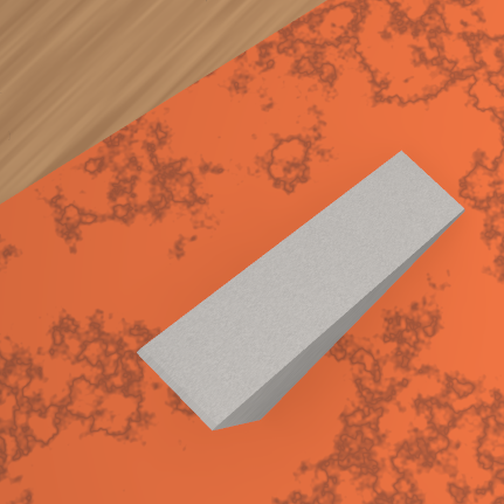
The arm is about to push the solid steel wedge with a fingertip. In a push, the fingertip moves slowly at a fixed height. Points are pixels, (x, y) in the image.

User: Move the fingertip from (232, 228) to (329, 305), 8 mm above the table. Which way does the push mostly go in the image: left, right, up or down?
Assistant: right

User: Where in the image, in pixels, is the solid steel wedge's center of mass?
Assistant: (293, 308)

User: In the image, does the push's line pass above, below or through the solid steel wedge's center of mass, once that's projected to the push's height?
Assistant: Above it

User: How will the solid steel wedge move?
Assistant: It slides, and turns clockwise by about 35° (seen from above).
